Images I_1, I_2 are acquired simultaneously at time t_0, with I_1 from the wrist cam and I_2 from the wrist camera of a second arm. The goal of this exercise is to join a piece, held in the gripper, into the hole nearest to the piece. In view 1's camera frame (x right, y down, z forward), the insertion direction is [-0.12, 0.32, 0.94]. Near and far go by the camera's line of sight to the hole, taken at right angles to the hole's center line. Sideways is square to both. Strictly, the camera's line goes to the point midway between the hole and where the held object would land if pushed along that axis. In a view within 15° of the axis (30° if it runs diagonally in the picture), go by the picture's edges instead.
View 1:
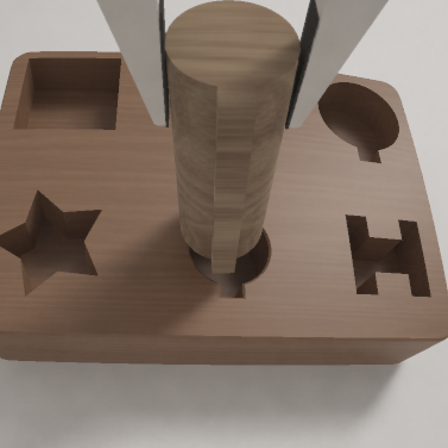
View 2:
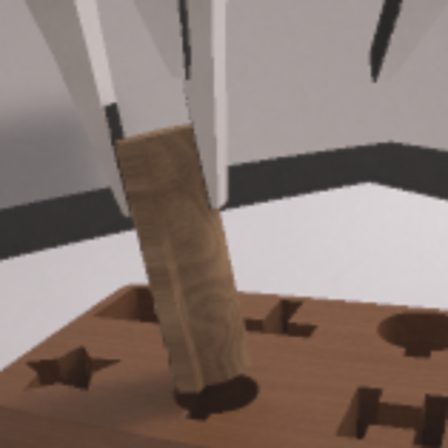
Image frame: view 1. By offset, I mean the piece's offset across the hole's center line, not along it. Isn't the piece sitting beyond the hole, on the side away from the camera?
Yes
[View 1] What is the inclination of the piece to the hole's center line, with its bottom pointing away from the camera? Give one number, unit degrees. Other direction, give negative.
4
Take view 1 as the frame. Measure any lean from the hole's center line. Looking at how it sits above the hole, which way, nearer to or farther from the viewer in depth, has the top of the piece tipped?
Toward the viewer
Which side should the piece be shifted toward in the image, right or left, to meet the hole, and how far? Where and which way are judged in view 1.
Right, 6.2 mm
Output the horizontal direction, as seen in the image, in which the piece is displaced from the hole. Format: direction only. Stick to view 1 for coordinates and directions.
left
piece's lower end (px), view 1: (221, 222)
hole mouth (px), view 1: (229, 246)
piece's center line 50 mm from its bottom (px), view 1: (226, 143)
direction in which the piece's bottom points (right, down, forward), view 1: [0.03, 0.31, 0.95]
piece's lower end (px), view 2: (211, 367)
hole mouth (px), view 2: (216, 391)
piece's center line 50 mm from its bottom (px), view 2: (182, 242)
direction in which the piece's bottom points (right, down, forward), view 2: [0.20, 0.92, 0.34]
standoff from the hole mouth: 6.5 mm
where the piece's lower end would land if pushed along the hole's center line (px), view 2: (212, 382)
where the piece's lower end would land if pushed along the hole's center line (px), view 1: (218, 230)
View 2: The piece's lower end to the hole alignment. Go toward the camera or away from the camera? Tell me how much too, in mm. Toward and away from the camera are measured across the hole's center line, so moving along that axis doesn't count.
toward, 7.6 mm
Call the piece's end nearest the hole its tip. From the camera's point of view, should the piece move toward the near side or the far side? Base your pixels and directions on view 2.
Toward the near side.
